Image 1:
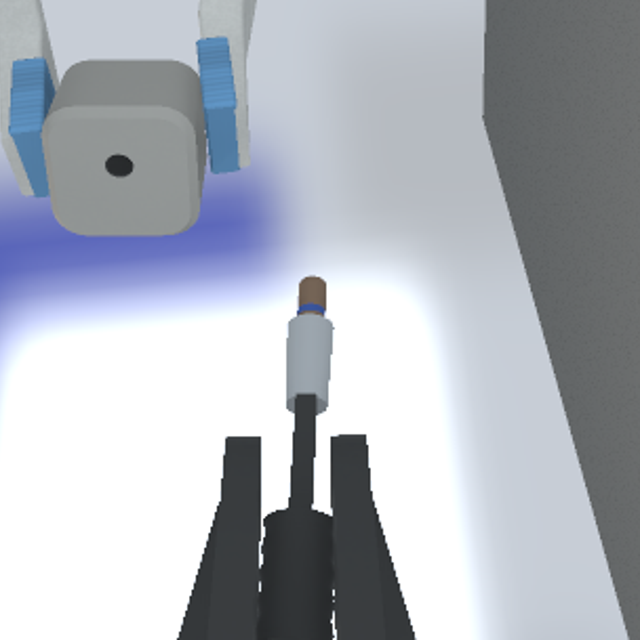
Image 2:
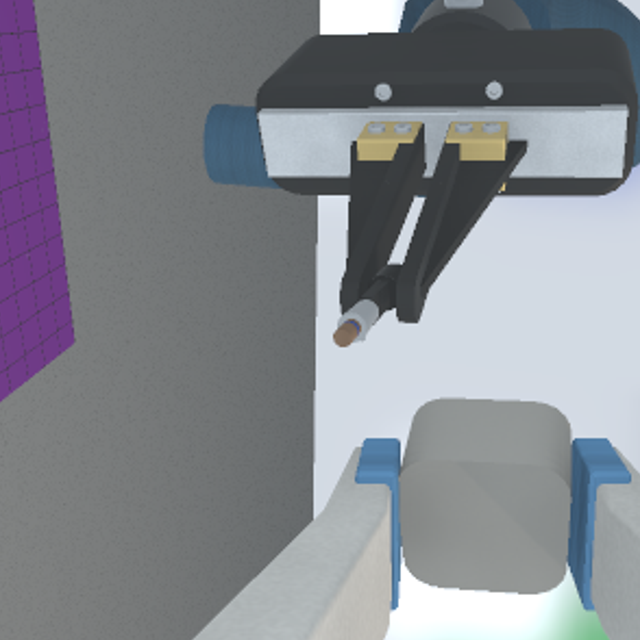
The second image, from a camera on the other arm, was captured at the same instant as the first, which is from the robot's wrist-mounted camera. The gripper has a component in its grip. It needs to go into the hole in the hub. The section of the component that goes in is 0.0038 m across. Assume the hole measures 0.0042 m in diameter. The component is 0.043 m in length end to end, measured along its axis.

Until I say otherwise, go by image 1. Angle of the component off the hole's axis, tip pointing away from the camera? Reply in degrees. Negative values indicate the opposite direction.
-13
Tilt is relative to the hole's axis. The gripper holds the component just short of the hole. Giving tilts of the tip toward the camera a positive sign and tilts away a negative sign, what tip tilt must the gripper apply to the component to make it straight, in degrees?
-13°
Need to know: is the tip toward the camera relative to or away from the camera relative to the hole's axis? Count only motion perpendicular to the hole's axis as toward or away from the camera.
Toward
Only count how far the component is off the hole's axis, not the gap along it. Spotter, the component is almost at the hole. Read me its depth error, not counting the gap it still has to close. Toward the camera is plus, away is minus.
+5.7 mm
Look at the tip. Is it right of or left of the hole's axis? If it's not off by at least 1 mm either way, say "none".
Right
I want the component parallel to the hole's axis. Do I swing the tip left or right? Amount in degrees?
2 deg left
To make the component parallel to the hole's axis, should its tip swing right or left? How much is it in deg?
2 deg left
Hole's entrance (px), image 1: (119, 166)
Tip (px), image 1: (313, 283)
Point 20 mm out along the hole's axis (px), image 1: (96, 249)
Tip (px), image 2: (342, 338)
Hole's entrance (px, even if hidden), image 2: (492, 448)
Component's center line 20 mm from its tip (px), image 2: (370, 307)
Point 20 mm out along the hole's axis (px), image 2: (501, 377)
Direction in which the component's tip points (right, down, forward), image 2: [-0.21, 0.39, -0.90]
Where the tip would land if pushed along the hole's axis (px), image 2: (303, 432)
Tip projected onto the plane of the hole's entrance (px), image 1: (310, 157)
